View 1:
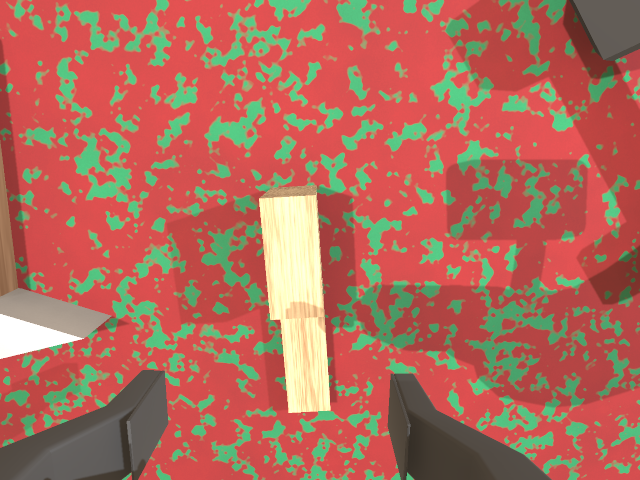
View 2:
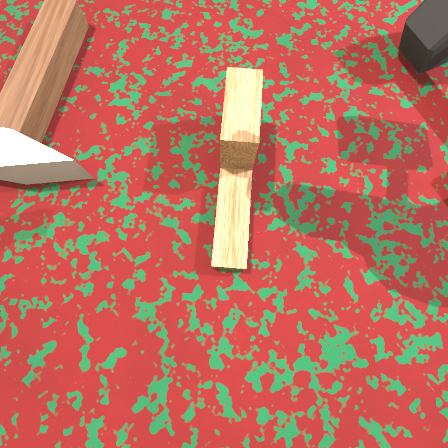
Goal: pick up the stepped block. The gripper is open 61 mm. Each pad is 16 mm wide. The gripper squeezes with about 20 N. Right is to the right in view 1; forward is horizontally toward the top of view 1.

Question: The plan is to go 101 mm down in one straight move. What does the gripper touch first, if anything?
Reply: Nothing
